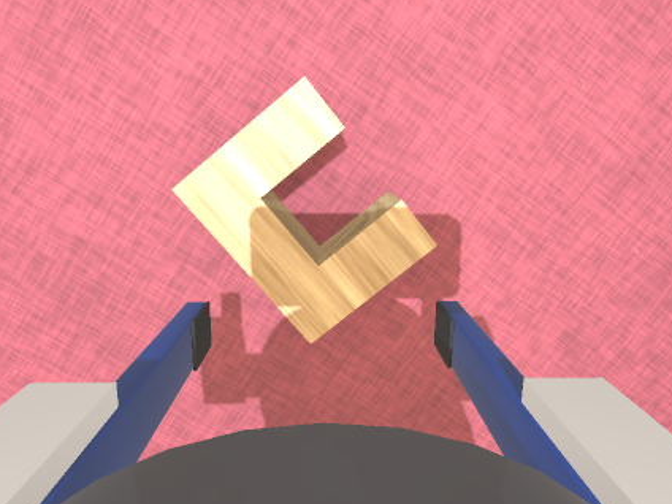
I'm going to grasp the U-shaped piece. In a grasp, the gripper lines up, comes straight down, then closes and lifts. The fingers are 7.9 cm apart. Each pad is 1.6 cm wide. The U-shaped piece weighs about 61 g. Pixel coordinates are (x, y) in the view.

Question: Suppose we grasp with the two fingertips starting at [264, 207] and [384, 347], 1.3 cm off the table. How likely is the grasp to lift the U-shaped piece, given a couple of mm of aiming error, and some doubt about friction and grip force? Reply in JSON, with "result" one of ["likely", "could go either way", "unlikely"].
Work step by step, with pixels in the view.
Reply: Way in: a finger hits the U-shaped piece at [238, 227].
Answer: {"result": "unlikely"}
